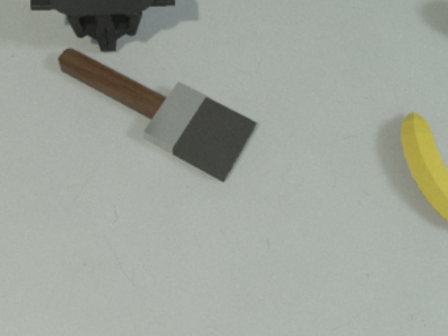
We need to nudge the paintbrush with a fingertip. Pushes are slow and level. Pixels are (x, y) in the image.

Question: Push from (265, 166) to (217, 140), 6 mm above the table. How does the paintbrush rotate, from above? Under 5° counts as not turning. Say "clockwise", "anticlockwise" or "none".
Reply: none
